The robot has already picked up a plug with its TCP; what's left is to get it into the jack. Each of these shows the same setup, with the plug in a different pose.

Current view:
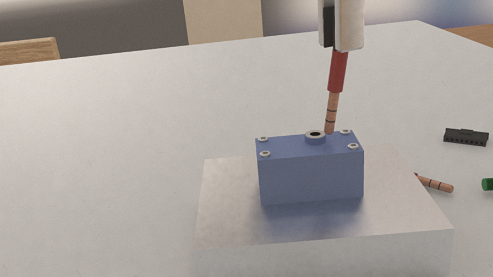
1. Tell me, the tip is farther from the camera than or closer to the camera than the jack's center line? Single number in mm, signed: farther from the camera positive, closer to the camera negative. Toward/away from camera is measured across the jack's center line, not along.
-4.4
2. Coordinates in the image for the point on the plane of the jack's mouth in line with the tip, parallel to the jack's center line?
(328, 136)

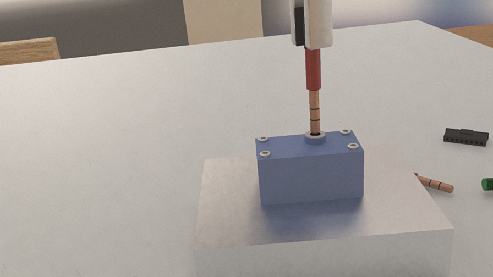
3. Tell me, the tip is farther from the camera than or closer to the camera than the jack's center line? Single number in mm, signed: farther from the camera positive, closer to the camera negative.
0.1
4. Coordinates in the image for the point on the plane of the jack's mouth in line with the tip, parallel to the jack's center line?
(315, 133)

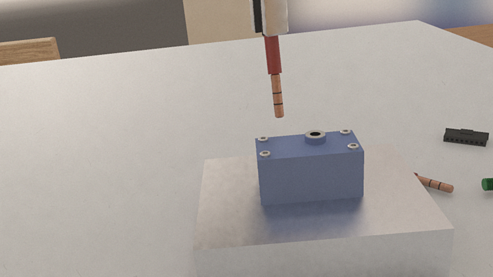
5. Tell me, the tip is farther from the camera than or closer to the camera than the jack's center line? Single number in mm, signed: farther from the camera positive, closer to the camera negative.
14.4
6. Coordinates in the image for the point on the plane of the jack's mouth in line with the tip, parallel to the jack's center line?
(280, 127)

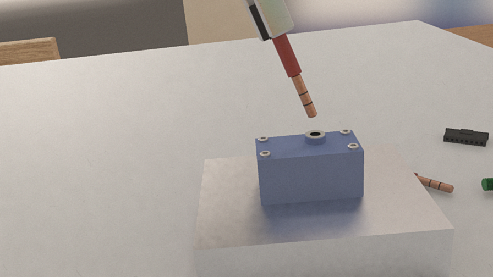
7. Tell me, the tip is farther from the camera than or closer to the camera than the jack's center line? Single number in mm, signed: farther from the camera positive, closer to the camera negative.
1.9
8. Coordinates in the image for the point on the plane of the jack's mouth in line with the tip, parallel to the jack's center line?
(313, 132)
